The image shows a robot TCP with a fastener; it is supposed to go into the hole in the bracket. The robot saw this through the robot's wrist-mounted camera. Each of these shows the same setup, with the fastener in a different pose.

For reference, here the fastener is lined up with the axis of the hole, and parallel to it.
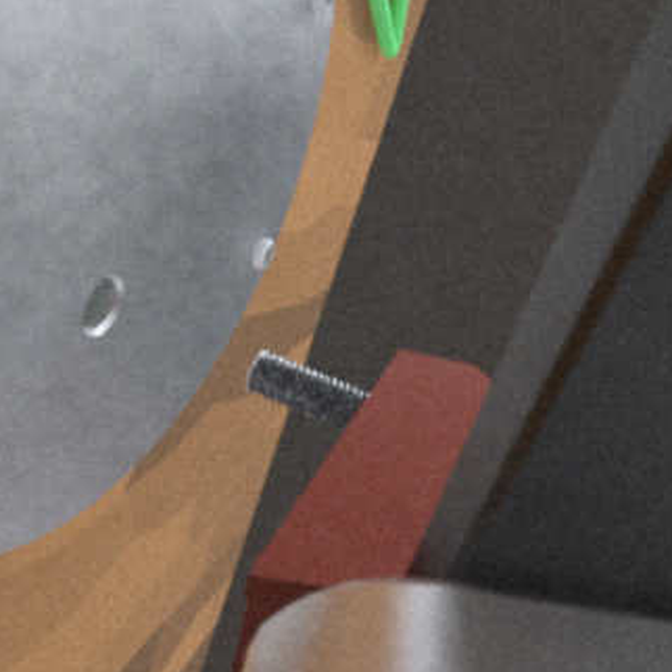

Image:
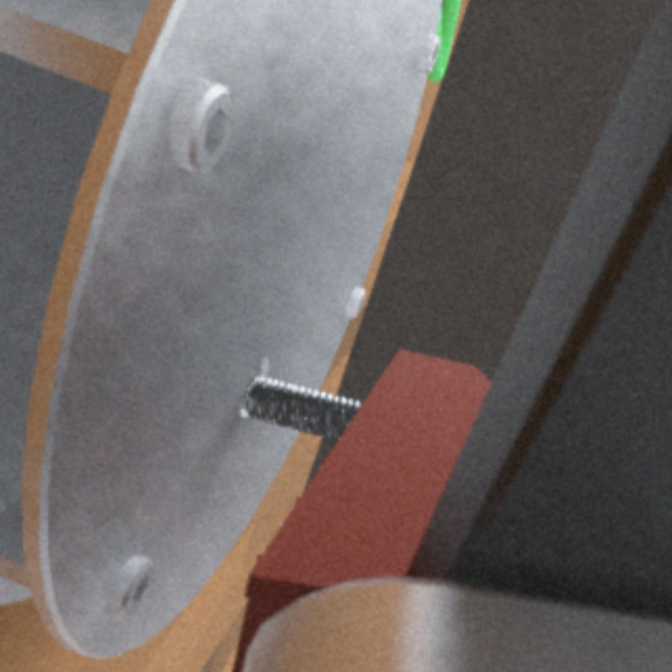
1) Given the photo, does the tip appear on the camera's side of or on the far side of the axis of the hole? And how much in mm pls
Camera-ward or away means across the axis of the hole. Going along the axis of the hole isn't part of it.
1.2 mm to the camera's side

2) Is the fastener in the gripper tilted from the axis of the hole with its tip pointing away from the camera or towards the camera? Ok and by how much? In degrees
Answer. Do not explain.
6 degrees away

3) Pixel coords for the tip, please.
(253, 396)

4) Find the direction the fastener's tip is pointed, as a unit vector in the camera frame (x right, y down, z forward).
[-0.96, -0.25, 0.12]

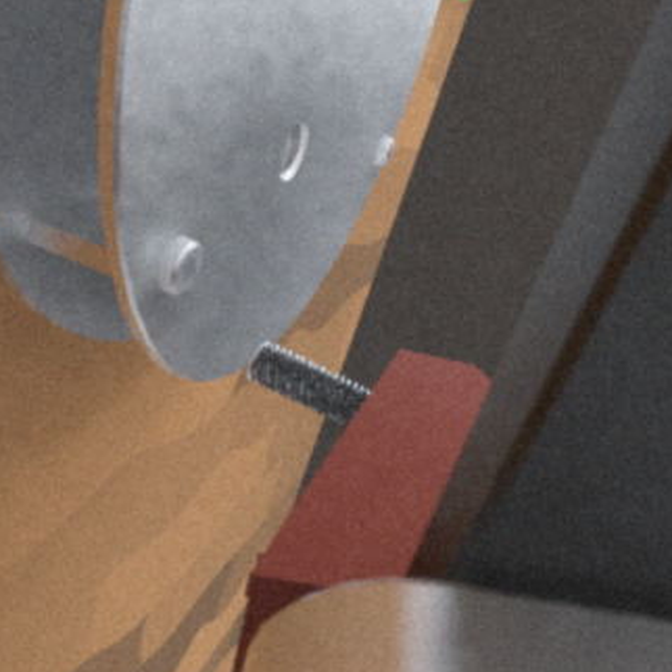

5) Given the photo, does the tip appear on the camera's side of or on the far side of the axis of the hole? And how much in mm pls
10.5 mm to the camera's side

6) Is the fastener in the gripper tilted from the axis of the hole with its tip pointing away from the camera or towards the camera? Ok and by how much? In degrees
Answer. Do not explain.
1 degree away

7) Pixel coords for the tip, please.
(258, 359)

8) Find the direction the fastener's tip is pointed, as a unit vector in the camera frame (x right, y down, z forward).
[-0.90, -0.44, 0.06]

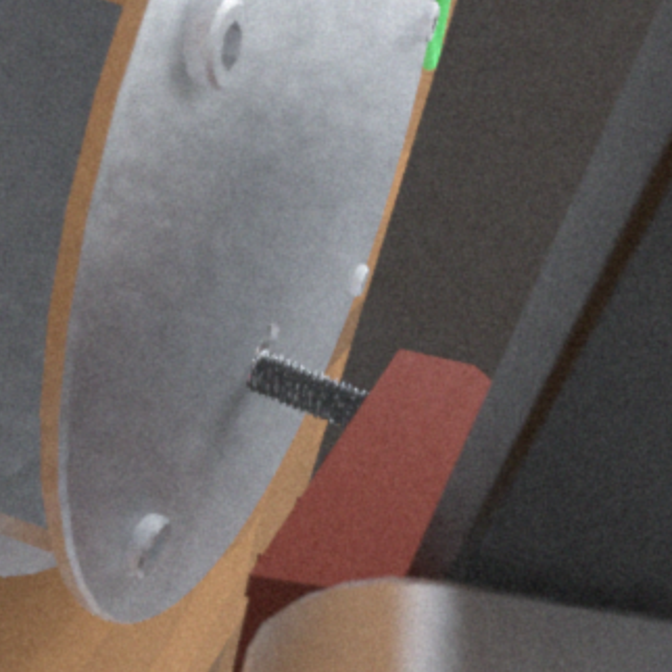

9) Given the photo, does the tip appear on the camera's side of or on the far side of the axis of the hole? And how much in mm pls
2.6 mm to the camera's side

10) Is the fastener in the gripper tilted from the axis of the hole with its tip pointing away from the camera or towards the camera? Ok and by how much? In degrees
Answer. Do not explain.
1 degree towards

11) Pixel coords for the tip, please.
(256, 369)

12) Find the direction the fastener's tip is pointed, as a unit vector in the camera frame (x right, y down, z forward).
[-0.92, -0.39, 0.00]

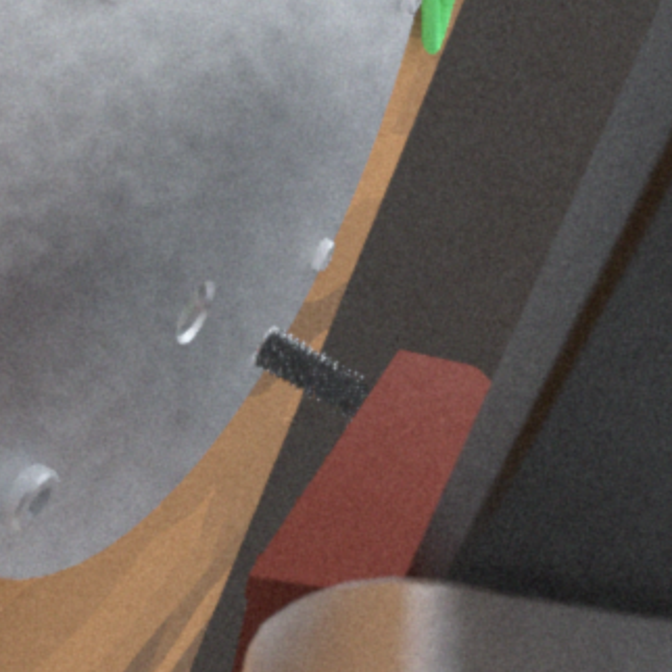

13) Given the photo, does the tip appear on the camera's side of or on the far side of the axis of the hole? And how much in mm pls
0.0 mm

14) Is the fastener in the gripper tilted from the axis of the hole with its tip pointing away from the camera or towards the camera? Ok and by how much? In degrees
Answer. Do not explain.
4 degrees towards

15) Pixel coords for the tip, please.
(263, 344)

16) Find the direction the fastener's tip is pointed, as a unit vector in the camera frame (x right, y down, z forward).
[-0.86, -0.51, -0.06]
